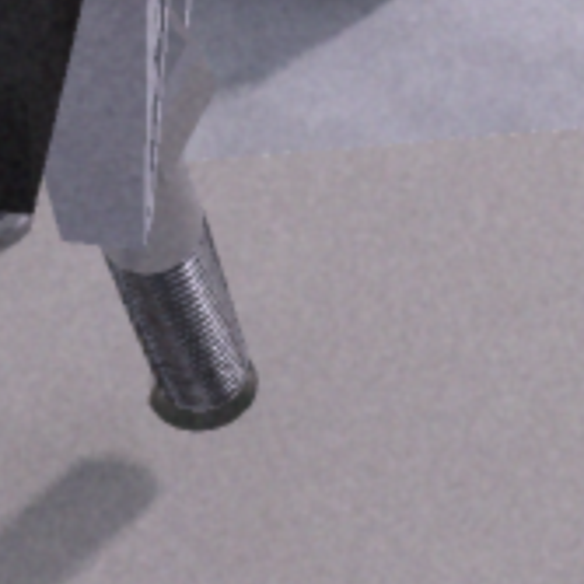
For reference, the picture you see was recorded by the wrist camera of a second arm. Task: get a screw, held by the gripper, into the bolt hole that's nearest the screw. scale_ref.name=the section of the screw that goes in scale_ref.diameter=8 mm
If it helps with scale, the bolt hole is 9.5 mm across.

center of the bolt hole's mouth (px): (202, 385)
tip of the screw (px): (201, 367)
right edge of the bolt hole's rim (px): (257, 375)
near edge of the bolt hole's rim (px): (209, 430)
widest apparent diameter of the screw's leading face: 94 px
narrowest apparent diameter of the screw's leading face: 86 px
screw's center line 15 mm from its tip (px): (175, 293)
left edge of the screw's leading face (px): (155, 376)
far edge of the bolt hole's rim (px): (194, 341)
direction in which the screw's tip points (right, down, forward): [0.07, 0.45, 0.89]
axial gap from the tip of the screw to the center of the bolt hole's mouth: 0.69 cm
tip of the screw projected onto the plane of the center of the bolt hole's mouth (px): (210, 416)
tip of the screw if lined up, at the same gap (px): (193, 335)
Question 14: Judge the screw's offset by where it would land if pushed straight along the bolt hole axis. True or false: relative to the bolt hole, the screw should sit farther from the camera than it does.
True
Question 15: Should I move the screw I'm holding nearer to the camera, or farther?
I should move it farther.
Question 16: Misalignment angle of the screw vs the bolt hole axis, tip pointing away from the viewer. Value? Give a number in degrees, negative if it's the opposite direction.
+14
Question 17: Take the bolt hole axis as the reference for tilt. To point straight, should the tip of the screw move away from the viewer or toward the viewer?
toward
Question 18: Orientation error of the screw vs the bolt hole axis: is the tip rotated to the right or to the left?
right
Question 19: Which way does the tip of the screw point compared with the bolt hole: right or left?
Right
